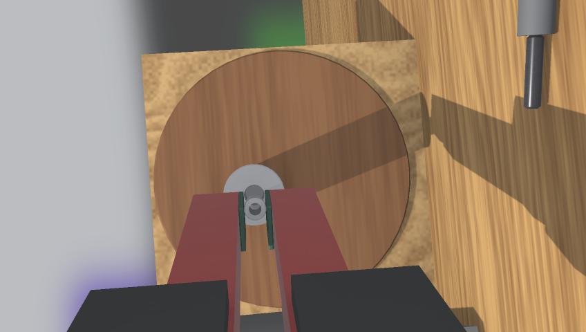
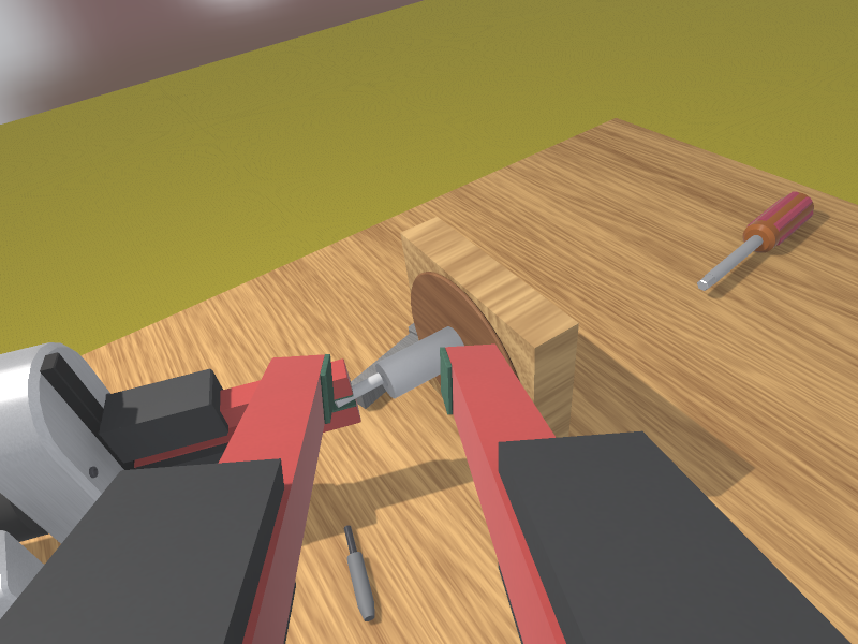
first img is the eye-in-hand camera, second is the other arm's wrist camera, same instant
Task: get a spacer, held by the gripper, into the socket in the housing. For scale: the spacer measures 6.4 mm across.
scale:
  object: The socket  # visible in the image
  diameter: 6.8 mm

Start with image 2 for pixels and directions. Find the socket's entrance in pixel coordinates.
(385, 381)

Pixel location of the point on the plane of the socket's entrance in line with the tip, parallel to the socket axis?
(382, 377)

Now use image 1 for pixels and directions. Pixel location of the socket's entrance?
(254, 194)

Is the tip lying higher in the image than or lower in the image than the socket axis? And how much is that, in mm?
3.2 mm lower

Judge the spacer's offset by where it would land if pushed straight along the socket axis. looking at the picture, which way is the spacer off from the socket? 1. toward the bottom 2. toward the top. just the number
1

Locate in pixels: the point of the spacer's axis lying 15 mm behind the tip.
(255, 206)

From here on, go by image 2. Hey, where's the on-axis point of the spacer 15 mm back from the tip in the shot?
(354, 391)

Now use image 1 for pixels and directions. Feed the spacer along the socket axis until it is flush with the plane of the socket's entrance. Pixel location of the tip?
(254, 204)

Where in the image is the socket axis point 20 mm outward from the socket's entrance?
(253, 197)

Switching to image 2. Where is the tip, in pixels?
(380, 378)

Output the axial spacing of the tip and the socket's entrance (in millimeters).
1.0

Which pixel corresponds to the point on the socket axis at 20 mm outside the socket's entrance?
(350, 399)

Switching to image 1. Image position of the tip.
(254, 204)
